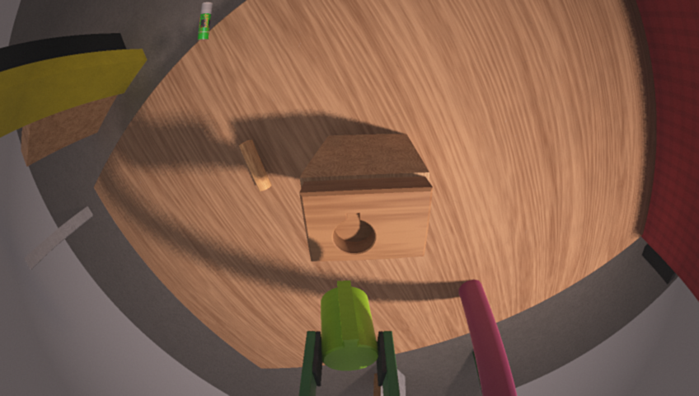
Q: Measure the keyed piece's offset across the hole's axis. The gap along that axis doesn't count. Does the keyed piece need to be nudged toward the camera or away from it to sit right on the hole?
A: Toward it
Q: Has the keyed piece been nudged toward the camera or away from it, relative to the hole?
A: Away from it
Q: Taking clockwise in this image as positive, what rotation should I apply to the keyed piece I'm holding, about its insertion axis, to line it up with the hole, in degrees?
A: -3°
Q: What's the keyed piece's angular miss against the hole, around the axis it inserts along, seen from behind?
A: 3 degrees clockwise
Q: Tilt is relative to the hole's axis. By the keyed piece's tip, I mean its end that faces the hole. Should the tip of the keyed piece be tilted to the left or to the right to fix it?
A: The tip should be tilted to the right.
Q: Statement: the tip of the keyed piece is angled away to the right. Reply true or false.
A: false
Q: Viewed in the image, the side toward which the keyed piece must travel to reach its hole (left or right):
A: Right
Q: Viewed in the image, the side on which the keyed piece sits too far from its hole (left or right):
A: Left
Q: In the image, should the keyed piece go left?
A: No
